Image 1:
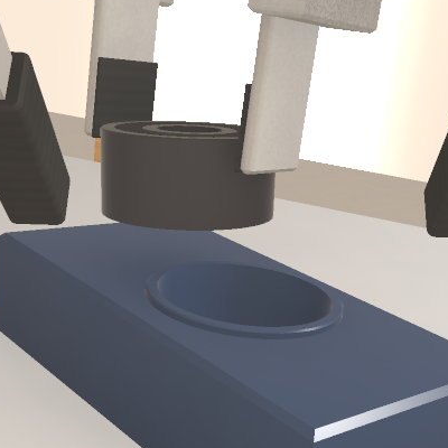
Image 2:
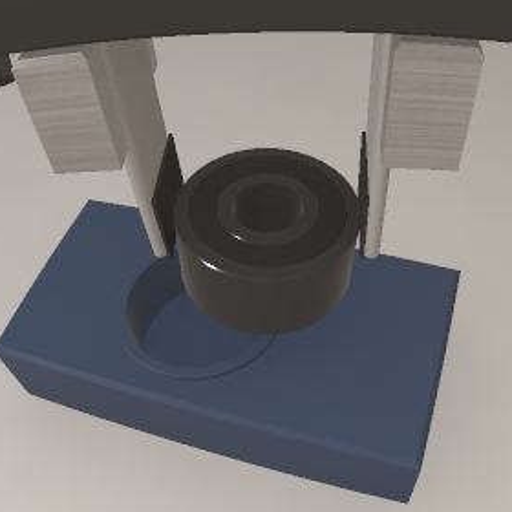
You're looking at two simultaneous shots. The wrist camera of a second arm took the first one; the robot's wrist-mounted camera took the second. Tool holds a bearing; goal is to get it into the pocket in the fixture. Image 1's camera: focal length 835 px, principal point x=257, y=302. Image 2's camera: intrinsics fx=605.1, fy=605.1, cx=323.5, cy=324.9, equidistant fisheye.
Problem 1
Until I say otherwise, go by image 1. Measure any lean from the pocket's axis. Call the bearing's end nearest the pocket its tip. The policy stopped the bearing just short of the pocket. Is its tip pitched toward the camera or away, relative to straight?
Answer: Its tip is pitched toward the camera.
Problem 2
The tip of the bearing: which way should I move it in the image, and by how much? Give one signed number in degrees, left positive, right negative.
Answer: 5°
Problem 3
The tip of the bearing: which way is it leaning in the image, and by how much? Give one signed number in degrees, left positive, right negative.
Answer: -5°
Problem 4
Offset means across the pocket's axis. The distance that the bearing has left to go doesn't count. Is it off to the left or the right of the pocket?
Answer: left
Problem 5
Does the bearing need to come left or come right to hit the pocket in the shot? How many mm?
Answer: Right, 17 mm
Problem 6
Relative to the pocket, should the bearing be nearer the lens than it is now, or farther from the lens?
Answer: Nearer
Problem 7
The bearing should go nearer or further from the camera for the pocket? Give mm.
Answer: Nearer, 11 mm.
